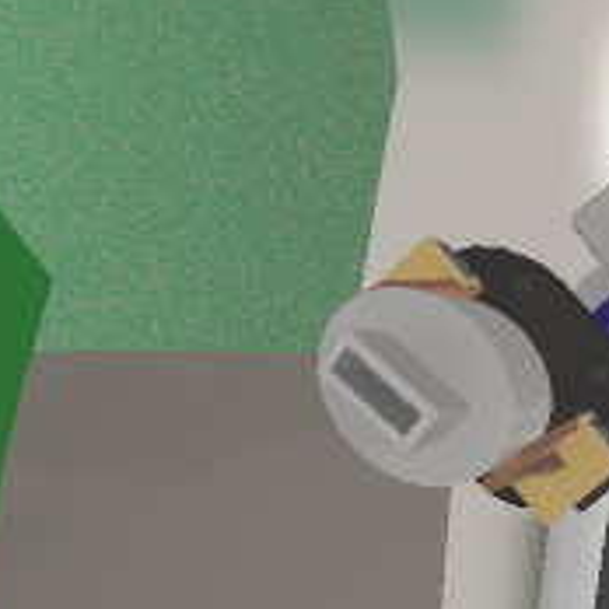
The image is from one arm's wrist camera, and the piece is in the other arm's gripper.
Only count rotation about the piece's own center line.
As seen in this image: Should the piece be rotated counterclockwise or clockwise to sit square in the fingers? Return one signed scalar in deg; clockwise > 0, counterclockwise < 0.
+8
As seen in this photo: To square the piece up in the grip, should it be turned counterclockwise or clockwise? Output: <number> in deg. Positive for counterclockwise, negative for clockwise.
-8
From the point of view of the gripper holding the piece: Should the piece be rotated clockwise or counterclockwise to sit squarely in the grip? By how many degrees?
Counterclockwise, 8°
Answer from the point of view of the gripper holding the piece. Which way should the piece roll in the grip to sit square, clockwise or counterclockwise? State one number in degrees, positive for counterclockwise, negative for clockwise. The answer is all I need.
+8
